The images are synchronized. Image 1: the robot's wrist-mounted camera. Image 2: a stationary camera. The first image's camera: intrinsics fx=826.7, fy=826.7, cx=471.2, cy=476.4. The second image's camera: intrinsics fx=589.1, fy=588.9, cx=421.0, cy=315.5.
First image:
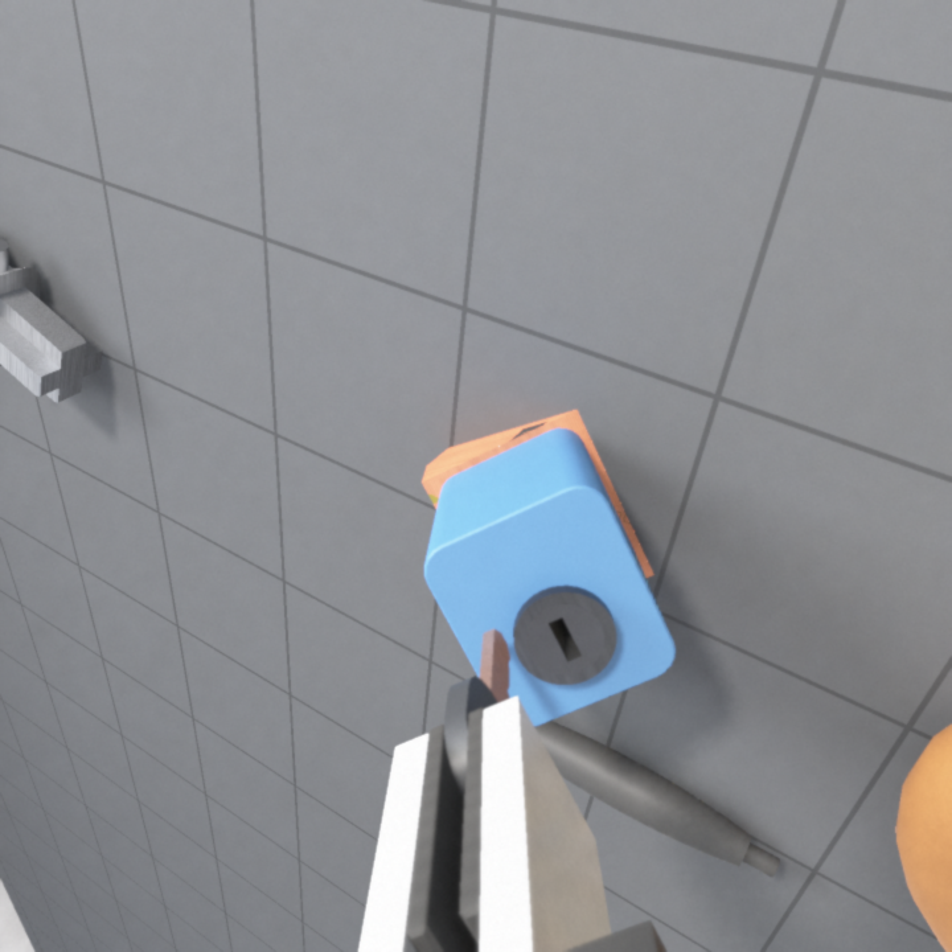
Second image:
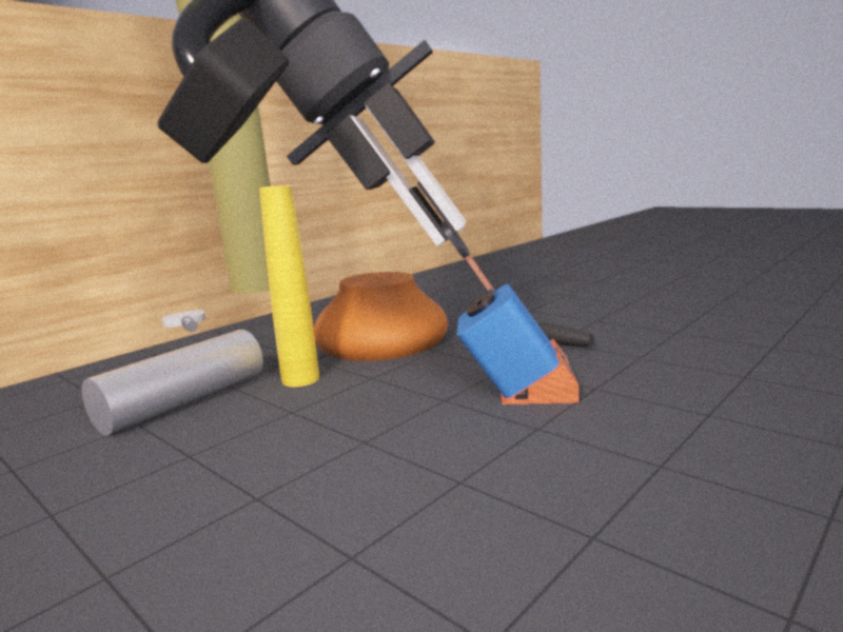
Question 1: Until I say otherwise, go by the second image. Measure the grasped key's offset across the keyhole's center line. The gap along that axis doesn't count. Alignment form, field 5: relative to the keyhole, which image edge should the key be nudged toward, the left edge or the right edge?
Left edge
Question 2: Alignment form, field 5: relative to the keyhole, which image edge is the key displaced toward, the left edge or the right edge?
Right edge
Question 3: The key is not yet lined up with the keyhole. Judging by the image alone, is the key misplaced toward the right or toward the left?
Toward the right
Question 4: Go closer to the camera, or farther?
Farther.
